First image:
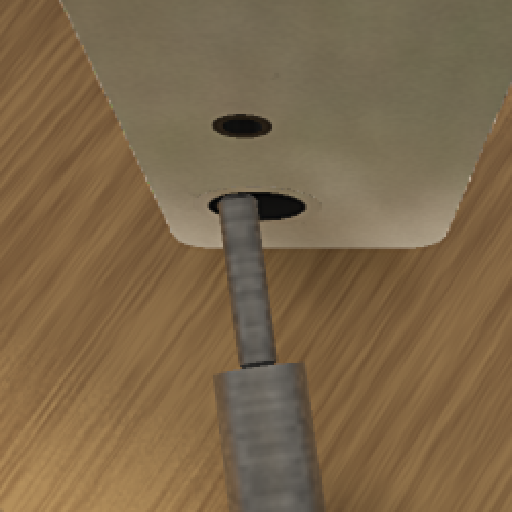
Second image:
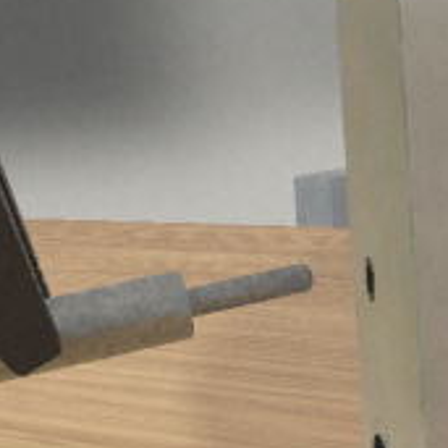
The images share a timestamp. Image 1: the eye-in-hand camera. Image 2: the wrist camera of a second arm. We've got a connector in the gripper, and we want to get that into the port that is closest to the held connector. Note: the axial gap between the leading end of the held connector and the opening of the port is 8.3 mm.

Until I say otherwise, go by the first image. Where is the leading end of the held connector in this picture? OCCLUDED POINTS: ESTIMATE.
(236, 196)

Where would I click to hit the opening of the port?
(242, 126)

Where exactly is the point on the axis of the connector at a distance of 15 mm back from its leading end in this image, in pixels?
(255, 339)

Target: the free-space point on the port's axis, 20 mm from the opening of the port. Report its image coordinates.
(238, 309)

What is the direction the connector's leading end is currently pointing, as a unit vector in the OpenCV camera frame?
[-0.14, -0.98, 0.17]

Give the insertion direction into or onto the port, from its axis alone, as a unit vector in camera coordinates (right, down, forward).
[0.00, -0.96, 0.28]

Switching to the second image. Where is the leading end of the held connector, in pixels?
(309, 276)

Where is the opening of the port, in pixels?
(370, 279)

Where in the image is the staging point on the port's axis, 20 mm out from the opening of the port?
(225, 292)

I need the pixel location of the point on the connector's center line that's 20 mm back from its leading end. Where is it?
(169, 307)

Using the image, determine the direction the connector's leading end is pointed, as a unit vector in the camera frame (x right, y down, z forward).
[0.95, -0.20, 0.24]

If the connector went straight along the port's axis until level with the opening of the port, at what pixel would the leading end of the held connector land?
(369, 270)

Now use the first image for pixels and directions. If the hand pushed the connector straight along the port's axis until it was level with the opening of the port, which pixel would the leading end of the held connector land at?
(238, 122)

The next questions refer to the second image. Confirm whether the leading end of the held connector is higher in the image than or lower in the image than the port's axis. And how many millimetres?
Higher, 1.2 mm

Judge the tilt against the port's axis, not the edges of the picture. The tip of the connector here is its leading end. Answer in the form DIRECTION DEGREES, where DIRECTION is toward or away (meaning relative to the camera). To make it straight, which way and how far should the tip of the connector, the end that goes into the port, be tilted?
toward 7

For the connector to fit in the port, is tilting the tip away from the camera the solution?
No

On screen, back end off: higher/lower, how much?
Lower, 7°

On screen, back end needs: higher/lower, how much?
Higher, 7°

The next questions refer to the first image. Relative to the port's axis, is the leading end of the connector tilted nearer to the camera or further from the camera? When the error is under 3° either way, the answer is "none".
Nearer
